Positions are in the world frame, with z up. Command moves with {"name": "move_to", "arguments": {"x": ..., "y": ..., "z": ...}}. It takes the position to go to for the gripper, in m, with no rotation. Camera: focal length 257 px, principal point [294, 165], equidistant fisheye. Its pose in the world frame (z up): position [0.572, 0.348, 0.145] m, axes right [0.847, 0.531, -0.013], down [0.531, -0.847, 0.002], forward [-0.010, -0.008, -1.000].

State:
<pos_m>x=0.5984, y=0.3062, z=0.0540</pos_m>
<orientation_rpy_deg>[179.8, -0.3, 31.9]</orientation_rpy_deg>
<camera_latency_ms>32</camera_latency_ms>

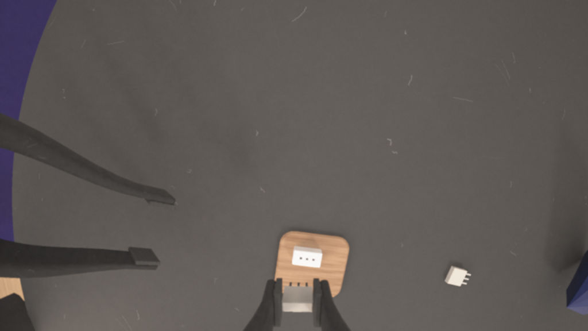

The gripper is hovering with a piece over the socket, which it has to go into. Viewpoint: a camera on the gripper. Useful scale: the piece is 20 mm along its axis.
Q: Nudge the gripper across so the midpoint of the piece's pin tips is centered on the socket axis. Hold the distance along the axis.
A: {"name": "move_to", "arguments": {"x": 0.6021, "y": 0.3093, "z": 0.0540}}
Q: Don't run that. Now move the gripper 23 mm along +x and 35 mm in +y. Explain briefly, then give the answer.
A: Now at x=0.5984, y=0.3062, z=0.0540
Move by x=0.0230, y=0.0350, z=0.0000
x: 0.5984 + 0.0230 = 0.6214
y: 0.3062 + 0.0350 = 0.3412
z: 0.0540 + 0.0000 = 0.0540
=> {"name": "move_to", "arguments": {"x": 0.6214, "y": 0.3412, "z": 0.0540}}
